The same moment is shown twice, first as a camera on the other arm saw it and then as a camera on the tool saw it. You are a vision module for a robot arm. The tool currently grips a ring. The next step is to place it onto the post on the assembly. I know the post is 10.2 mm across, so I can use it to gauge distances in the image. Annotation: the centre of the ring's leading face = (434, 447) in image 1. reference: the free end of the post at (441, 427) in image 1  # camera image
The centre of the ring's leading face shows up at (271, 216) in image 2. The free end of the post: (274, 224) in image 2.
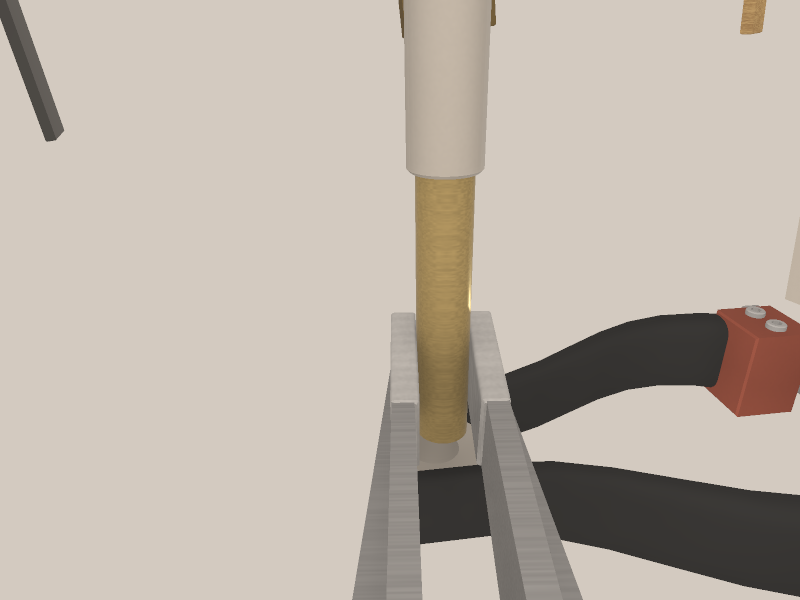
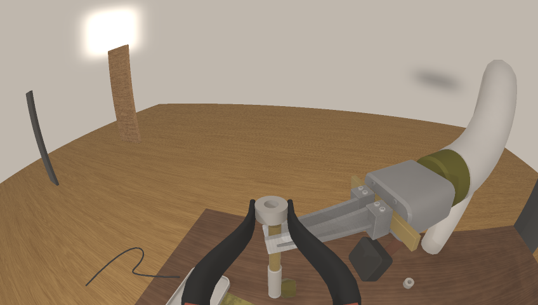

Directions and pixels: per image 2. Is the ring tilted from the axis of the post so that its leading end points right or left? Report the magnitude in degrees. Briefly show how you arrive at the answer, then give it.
Leading end at (271, 216)
10 mm back along its center line: (271, 205)
If it were straight, that would be at (271, 205)
The difference has a component of 0.1 px right
At about 1.37 px/mm, that's 0.1 / 1.37 = 0.1 mm
Its rear end leans asin(0.1 / 10) = 1° that way, so its leading end points left
So: 1° left
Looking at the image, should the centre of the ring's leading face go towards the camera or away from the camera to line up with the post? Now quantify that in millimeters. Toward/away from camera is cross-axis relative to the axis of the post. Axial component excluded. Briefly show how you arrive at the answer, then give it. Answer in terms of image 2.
Image 2: leading end at (271, 216), post at (274, 224)
Image 1: leading end at (434, 447), post at (441, 427)
Let g be the gap along the axis, d the offset away from image 2's camera, and s the offset to the right in image 2
s ≈ -2.6 mm
In image 2 it looks 6.1 mm out along the axis: 0.78 g + 0.63 d + 0.01 s = 6.1
In image 1 it looks -1.6 mm across the axis (right is positive): -0.98 d + 0.22 s = -1.6
Solving: g = 7.0 mm, d = 1.0 mm
So: 1.0 mm towards
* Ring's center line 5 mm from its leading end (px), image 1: (433, 465)
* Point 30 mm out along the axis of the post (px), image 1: (440, 534)
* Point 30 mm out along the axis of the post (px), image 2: (274, 190)
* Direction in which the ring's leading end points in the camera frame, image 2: [0.00, 0.96, 0.29]
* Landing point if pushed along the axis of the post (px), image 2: (271, 223)
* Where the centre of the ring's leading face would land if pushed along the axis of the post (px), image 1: (434, 420)
